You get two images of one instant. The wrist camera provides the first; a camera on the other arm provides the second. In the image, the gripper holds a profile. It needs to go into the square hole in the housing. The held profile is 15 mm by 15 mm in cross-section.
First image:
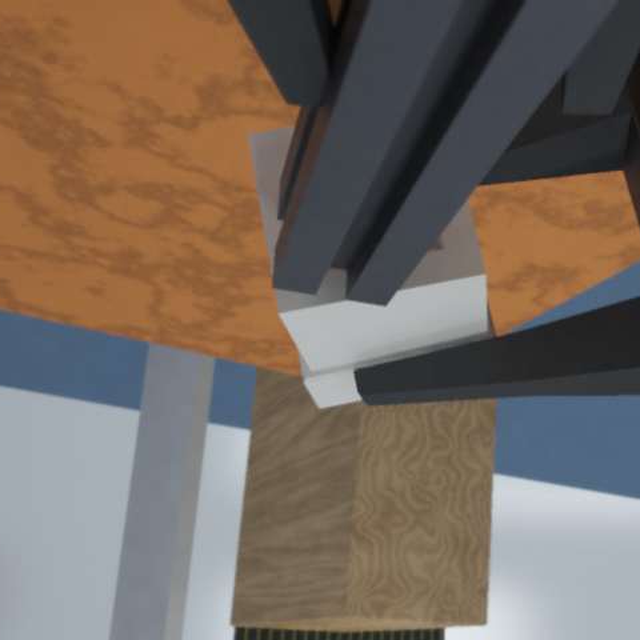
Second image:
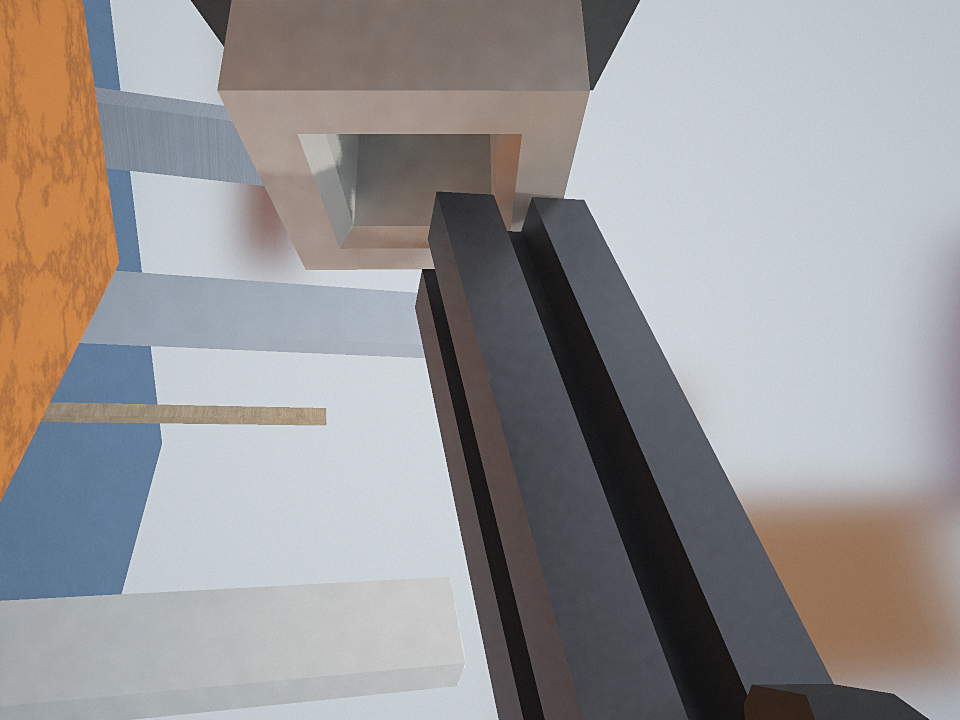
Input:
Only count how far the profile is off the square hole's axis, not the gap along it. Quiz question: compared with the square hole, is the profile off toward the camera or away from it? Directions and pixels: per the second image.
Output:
Away from it
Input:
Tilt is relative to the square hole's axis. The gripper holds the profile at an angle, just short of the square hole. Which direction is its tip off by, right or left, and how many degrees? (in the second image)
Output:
Left, 10.4 degrees
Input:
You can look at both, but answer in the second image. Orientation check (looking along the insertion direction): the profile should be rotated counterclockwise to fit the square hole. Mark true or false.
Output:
True
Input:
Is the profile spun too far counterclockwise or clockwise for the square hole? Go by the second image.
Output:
Clockwise
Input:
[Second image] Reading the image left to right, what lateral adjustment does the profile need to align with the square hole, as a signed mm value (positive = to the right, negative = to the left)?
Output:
-7.8 mm
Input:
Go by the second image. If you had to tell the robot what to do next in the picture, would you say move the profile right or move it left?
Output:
I'd say move it left.
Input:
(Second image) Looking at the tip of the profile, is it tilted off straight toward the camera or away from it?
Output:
Away
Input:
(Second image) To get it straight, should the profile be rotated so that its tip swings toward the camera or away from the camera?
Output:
Toward the camera
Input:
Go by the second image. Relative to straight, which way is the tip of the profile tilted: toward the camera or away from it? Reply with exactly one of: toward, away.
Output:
away
